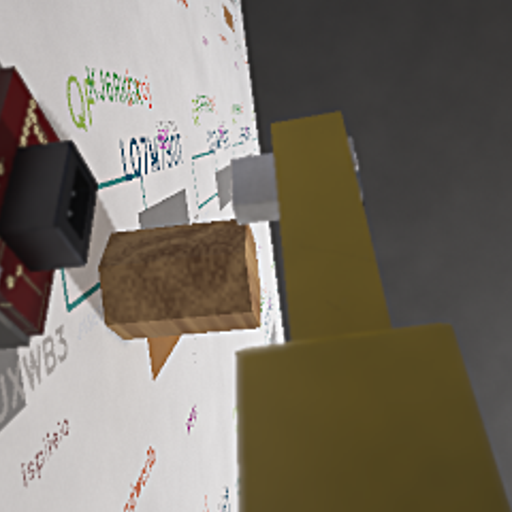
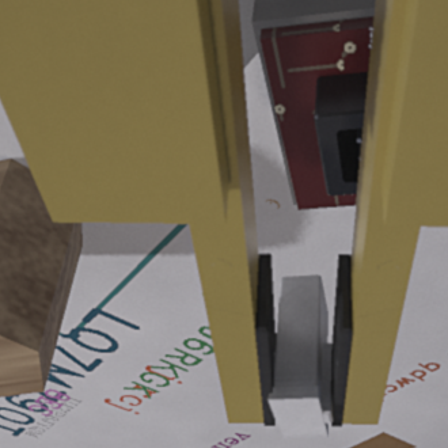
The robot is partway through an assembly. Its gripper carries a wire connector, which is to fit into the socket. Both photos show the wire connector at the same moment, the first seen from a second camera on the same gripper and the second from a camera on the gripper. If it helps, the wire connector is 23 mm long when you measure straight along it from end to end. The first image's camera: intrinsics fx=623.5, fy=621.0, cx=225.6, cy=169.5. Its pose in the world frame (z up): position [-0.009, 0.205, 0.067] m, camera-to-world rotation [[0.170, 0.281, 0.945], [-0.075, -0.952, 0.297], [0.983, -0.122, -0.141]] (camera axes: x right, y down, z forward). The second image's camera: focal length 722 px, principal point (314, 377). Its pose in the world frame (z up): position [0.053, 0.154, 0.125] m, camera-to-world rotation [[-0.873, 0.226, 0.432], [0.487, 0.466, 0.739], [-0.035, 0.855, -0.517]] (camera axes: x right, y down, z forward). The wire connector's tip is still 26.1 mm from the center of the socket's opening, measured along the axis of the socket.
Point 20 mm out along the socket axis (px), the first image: (189, 189)
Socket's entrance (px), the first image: (79, 202)
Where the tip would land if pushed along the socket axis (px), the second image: (311, 183)
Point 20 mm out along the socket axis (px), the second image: (360, 241)
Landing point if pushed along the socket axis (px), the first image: (101, 207)
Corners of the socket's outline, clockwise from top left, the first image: (76, 163), (91, 187), (82, 242), (66, 219)
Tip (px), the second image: (305, 295)
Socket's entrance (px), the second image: (360, 156)
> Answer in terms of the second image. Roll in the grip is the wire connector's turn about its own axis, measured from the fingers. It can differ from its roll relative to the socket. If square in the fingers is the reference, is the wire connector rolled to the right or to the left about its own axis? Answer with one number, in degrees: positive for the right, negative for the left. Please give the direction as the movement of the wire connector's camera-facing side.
-8
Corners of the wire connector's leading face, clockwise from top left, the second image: (279, 275), (321, 273), (329, 314), (290, 316)
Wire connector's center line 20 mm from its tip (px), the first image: (340, 177)
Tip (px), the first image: (233, 191)
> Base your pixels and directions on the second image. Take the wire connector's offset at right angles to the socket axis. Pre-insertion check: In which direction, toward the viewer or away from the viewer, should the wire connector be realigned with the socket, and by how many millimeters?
Toward the viewer, 6.8 mm
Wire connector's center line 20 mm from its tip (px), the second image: (300, 401)
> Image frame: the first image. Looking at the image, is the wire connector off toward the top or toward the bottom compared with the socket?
It's off toward the bottom of the image.
